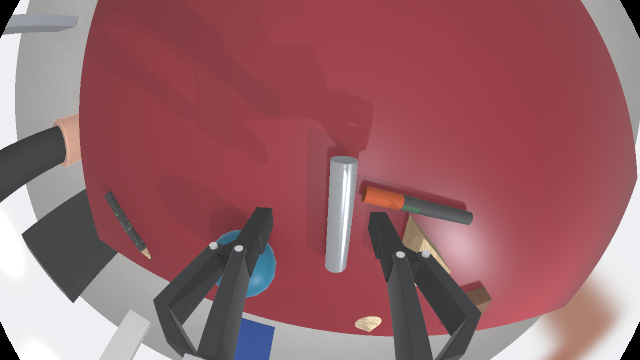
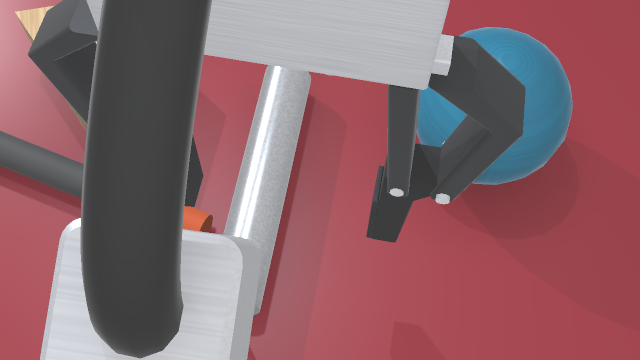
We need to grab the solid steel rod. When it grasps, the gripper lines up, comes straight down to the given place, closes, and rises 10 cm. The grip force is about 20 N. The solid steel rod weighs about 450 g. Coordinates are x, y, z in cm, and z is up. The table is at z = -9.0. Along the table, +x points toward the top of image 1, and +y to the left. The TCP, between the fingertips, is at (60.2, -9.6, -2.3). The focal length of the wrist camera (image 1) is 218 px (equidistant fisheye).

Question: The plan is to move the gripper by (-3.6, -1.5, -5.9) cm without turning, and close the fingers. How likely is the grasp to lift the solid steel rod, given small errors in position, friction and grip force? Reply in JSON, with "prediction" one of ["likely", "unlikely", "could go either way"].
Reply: {"prediction": "likely"}

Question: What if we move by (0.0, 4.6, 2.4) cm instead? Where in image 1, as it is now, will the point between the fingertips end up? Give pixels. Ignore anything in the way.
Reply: (247, 237)

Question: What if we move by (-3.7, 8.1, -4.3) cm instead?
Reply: (241, 224)
